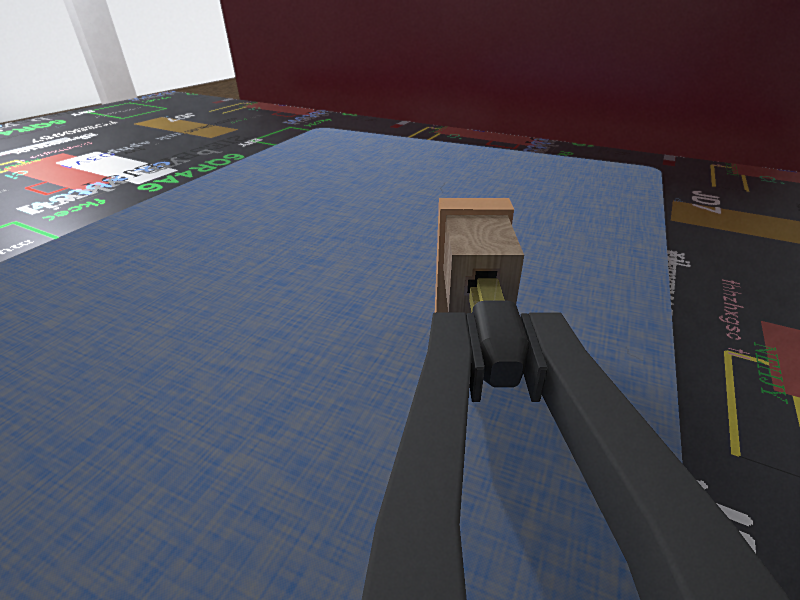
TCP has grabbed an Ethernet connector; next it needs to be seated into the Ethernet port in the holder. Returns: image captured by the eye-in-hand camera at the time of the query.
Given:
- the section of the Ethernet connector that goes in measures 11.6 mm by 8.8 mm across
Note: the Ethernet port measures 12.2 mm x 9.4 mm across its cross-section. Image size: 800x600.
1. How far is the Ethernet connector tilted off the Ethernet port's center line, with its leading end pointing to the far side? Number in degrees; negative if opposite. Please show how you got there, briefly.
If it were straight, the Ethernet connector would be seen about 35° from end-on
It's seen about 35° from end-on
Its back end leans 35 - 35 = 0°
Answer: 0
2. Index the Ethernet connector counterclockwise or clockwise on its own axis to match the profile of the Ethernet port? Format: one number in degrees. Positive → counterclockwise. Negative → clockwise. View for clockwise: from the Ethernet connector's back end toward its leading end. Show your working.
Across its leading end, its midline runs from (472, 292) to (499, 292)
Matched to the Ethernet port, that would run from (472, 292) to (499, 292)
So it's rolled about 0°
Answer: 0
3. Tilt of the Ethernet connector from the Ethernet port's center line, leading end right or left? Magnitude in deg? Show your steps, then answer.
Leading end at (486, 292)
30 mm back along its center line: (500, 353)
If it were straight, that would be at (500, 353)
The difference has a component of 0.0 px right
At about 3.65 px/mm, that's 0.0 / 3.65 = 0.0 mm
Its back end leans asin(0.0 / 30) = 0° that way
Answer: 0°
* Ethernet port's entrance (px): (484, 286)
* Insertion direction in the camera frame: [0.00, -0.57, 0.82]
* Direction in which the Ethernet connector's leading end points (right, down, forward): [0.00, -0.58, 0.82]
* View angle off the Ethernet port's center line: 34°
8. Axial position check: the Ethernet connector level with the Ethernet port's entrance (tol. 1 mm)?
No
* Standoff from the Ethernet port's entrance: 4.0 mm
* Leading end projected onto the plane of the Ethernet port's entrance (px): (484, 286)
